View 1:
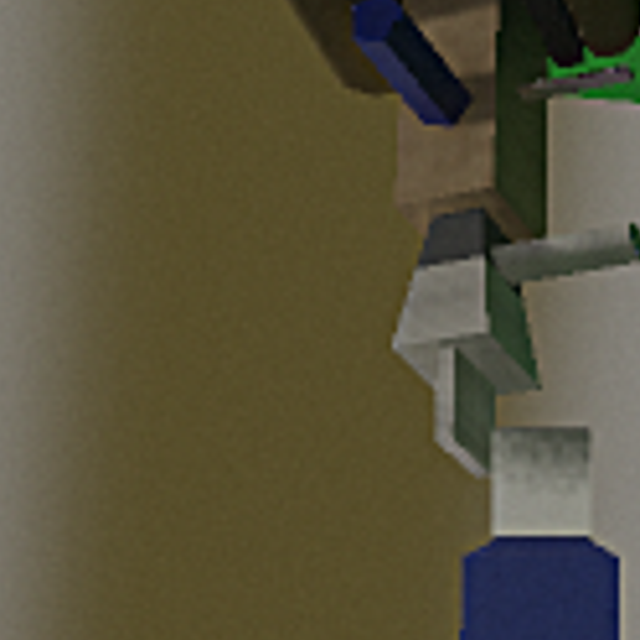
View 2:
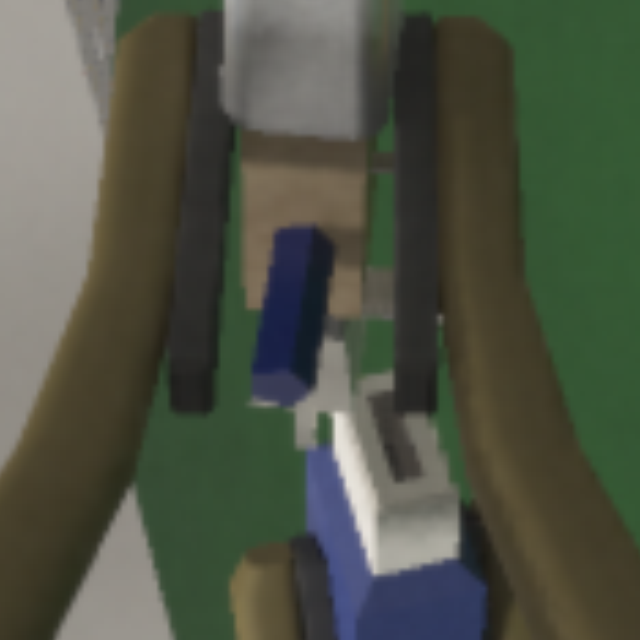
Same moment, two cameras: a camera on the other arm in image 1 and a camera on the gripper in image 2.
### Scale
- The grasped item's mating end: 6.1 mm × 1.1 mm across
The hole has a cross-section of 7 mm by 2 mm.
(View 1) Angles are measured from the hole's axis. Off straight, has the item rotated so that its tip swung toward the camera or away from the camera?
Away from the camera
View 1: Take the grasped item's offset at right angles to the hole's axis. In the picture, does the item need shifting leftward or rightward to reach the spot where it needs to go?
It needs shifting rightward.
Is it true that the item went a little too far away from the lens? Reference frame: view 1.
Yes
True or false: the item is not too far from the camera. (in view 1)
False
